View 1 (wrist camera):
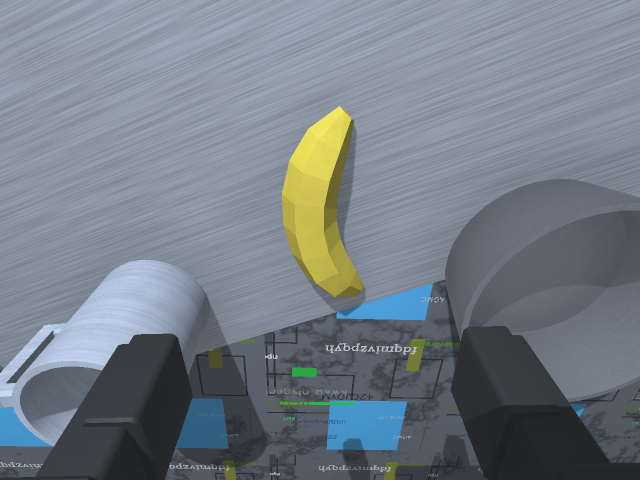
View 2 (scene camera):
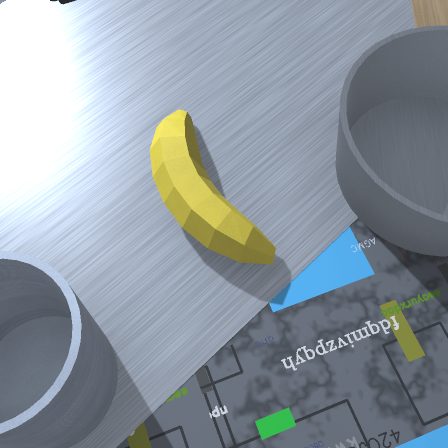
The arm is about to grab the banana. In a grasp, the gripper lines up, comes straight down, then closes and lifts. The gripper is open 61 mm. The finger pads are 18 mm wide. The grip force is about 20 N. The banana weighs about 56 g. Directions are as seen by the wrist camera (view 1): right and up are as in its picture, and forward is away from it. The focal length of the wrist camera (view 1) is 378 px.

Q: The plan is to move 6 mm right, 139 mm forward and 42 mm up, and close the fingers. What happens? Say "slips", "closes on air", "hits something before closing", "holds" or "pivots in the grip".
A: holds
